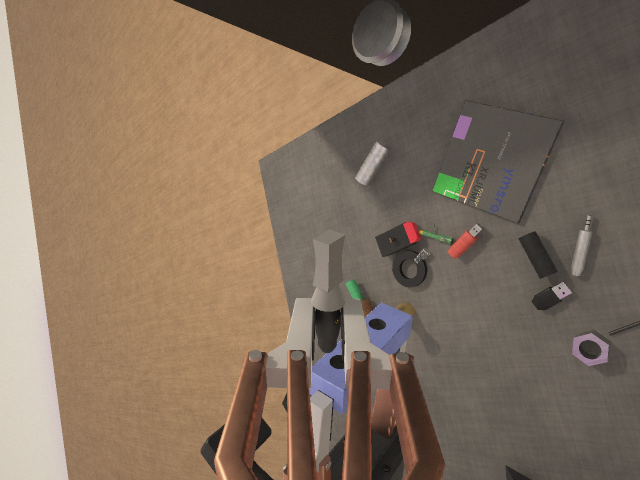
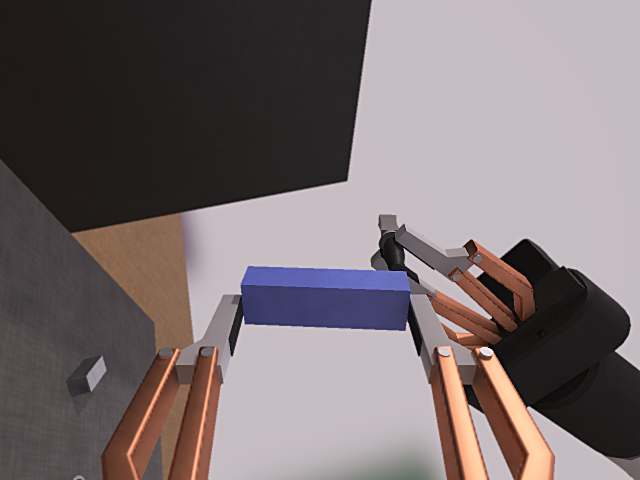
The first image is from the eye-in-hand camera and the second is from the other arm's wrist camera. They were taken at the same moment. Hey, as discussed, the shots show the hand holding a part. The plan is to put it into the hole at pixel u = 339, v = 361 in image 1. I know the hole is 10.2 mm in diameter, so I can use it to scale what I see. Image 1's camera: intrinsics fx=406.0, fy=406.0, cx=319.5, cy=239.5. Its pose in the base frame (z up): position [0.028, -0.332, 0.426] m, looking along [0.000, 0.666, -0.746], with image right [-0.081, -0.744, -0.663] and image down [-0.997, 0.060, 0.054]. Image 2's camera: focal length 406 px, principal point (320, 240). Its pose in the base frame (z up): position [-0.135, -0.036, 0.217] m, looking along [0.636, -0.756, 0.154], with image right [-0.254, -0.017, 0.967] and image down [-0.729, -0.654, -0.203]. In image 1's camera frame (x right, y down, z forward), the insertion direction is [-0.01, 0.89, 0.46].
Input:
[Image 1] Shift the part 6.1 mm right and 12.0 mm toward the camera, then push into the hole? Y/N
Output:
No. That move goes the wrong way. Shift the part 6.1 mm right and 12.0 mm away from the camera. Then guide it straight in.
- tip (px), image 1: (327, 348)
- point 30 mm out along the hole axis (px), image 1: (341, 315)
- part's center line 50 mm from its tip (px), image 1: (328, 256)
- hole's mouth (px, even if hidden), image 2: (372, 286)
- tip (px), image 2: (396, 268)
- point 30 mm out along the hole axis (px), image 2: (370, 254)
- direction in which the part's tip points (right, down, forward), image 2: [-0.06, 0.47, -0.88]
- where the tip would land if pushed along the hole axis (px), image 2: (401, 290)
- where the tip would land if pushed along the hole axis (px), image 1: (326, 379)

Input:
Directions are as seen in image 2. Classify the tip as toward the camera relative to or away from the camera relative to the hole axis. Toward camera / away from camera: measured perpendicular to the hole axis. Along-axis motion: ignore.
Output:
away
